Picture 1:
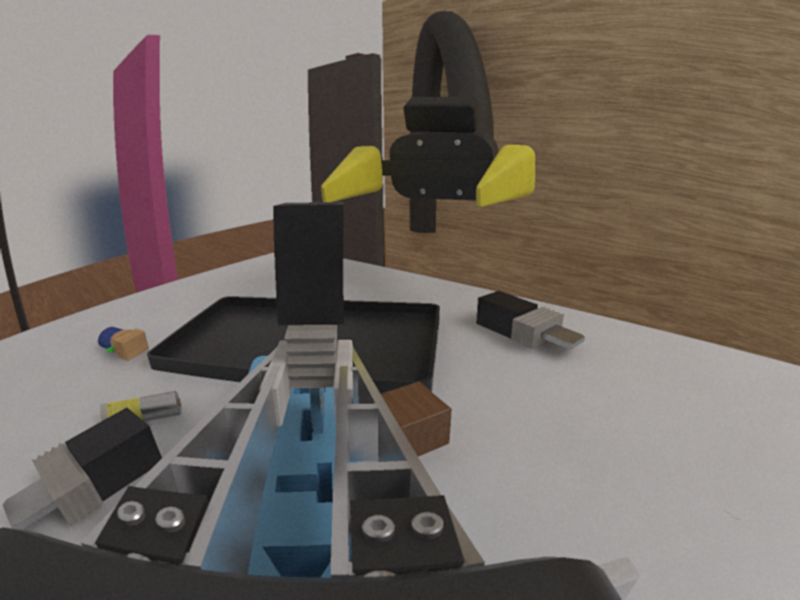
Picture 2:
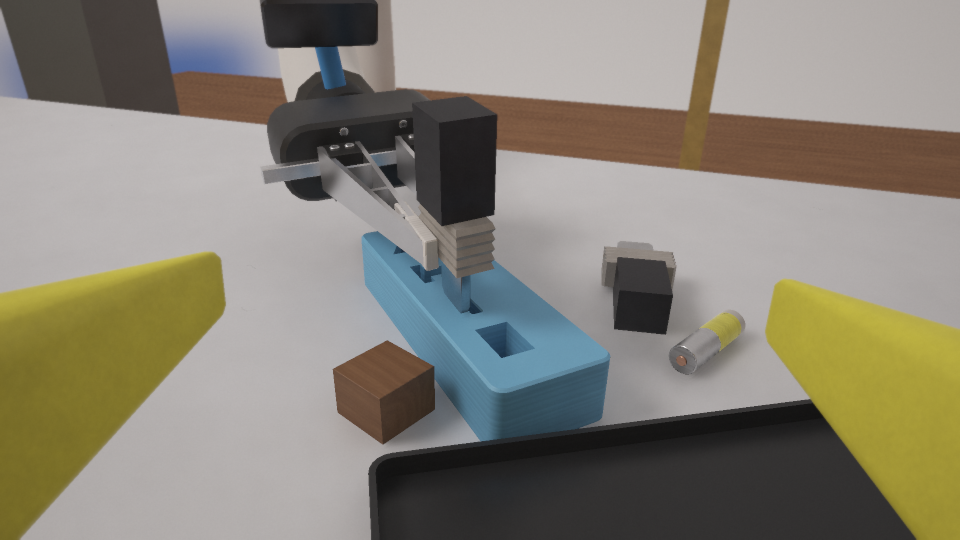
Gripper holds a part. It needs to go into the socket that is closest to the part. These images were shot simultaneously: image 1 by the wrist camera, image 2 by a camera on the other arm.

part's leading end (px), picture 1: (319, 421)
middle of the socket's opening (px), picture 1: (307, 423)
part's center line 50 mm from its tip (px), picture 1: (313, 306)
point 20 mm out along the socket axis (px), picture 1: (301, 383)
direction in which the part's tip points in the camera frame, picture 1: [-0.02, 0.96, 0.27]
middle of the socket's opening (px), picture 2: (466, 301)
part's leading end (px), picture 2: (455, 301)
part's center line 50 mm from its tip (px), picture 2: (454, 201)
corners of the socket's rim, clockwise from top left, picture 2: (451, 292), (460, 290), (482, 311), (472, 313)
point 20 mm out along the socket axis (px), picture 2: (466, 261)
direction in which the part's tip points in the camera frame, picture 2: [-0.01, 0.85, 0.53]
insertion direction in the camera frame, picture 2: [-0.02, 0.90, 0.44]
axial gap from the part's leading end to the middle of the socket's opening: 1.0 mm
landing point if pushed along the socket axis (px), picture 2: (455, 303)
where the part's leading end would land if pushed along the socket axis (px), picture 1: (319, 423)

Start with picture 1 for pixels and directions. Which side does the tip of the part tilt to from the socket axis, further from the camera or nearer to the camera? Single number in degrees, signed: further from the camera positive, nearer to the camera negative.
-5

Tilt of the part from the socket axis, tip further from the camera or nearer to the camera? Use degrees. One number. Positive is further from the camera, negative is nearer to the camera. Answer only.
-5

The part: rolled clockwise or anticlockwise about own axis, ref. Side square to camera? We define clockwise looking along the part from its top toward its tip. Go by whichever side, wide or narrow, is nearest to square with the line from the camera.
clockwise

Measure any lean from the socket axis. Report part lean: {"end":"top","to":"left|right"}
{"end":"top","to":"right"}

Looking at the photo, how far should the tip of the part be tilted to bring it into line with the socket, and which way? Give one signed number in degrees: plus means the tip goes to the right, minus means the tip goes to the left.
3°
